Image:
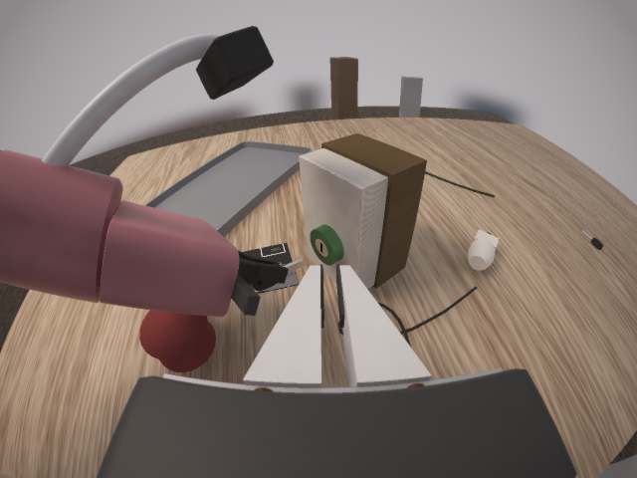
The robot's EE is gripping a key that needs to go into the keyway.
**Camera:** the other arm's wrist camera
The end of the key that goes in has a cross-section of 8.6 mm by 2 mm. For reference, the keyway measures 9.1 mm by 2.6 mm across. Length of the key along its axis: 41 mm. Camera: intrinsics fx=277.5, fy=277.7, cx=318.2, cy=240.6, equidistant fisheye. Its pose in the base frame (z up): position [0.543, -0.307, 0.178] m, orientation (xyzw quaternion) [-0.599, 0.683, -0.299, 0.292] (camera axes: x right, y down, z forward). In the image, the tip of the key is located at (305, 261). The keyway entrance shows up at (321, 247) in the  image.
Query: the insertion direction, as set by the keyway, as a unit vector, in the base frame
[0.52, -0.86, 0.00]
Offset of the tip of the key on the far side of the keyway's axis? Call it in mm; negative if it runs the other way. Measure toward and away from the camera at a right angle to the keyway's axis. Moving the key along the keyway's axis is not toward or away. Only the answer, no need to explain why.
1
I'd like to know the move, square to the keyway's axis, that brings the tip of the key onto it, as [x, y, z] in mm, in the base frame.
[1.4, 0.9, 2.9]
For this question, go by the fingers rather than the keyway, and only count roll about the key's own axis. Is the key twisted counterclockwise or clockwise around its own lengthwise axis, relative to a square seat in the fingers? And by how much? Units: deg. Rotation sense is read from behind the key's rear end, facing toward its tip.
Unclear from this view: somewhere between 52° clockwise and 13° clockwise. I'd look again from closer, or from another side.
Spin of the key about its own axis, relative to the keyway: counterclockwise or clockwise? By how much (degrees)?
Can't tell exactly from this view: probably between 39° clockwise and 1° clockwise. A closer look or another angle would help.
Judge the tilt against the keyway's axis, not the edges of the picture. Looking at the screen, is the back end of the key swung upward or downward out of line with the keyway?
upward
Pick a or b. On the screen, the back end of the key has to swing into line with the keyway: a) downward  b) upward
a
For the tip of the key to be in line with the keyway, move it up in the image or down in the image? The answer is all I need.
up
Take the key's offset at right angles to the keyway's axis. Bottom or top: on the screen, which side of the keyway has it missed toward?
bottom
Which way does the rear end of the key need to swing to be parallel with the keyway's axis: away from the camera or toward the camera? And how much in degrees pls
away, 6°
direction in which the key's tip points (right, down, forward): [0.79, -0.31, 0.52]
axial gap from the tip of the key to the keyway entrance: 16 mm
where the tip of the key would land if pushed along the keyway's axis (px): (323, 251)
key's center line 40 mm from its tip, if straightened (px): (256, 288)
